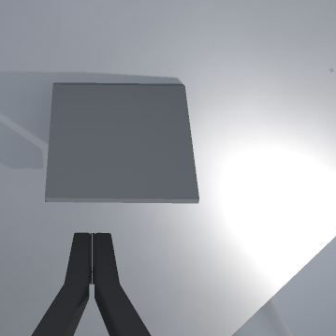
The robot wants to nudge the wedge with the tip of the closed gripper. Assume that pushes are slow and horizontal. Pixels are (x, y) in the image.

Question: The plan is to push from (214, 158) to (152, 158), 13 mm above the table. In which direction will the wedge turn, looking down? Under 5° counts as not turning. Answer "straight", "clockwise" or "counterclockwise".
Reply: clockwise

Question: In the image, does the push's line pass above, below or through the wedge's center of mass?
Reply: Below it

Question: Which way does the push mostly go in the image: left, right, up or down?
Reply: left
